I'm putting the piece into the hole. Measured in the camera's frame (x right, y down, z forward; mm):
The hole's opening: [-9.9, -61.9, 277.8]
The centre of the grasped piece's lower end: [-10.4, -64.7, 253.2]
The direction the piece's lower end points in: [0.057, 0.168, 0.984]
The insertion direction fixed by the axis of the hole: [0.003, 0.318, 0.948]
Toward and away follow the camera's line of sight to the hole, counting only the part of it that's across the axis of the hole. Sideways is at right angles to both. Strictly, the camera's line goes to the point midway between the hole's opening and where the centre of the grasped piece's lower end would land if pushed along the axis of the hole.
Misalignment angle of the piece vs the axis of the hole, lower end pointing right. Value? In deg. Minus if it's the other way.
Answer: 4
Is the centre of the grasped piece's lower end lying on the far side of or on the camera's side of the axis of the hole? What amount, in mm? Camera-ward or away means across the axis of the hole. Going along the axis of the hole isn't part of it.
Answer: 5 mm to the camera's side
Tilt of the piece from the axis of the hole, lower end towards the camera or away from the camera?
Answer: away
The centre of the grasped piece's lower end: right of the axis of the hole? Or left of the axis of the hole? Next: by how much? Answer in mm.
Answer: 1 mm left
